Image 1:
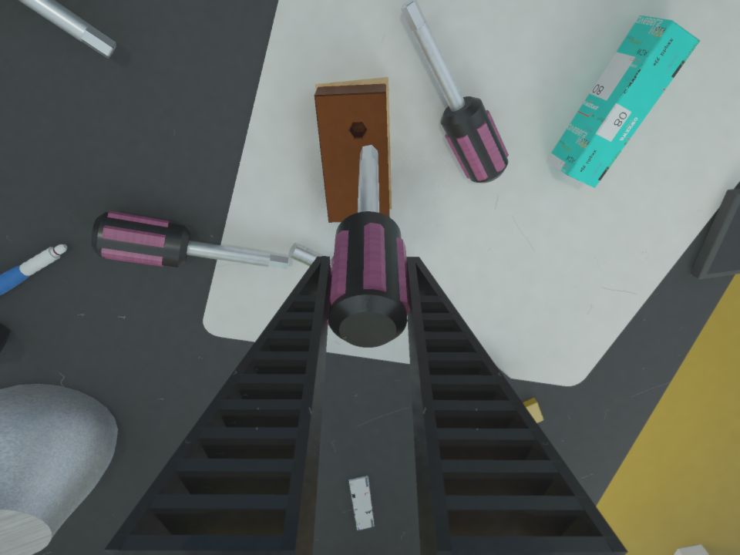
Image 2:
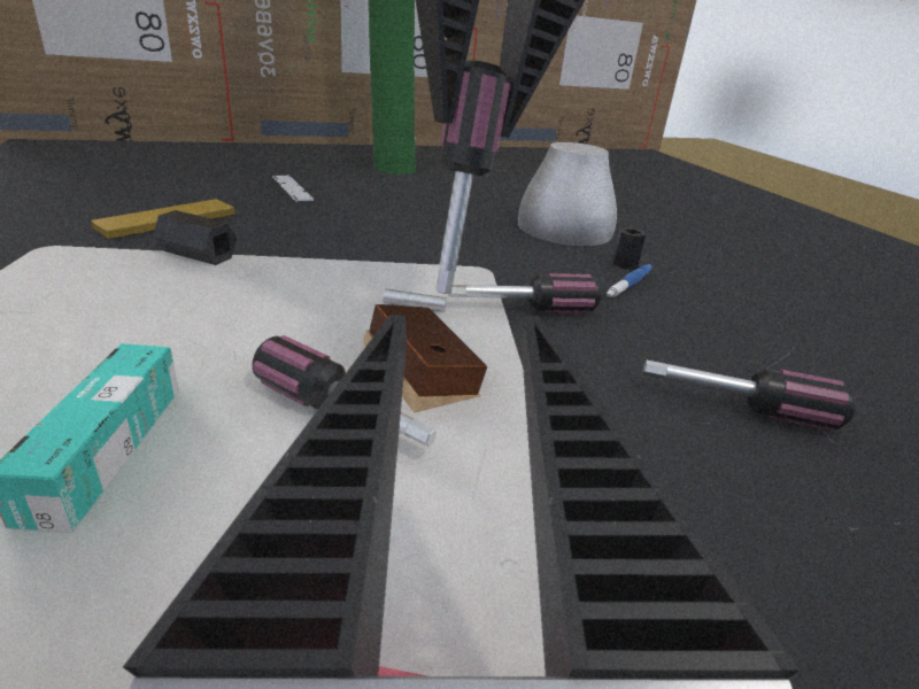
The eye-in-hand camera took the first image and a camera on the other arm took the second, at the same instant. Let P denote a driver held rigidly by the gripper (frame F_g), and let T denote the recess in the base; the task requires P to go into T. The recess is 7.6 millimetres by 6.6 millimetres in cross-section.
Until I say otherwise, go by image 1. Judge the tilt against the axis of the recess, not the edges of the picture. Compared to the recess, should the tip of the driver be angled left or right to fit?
Right.
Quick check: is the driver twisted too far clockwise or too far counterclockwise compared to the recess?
counterclockwise
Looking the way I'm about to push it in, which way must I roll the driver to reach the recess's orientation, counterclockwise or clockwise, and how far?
Clockwise, 9°.
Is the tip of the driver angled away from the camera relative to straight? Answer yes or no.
no
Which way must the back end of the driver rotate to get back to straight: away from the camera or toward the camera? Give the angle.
Toward the camera, 10°
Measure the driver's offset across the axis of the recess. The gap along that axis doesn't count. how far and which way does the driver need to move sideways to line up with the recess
5.5 mm left
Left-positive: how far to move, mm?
5.5 mm
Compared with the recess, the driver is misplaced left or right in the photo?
Right
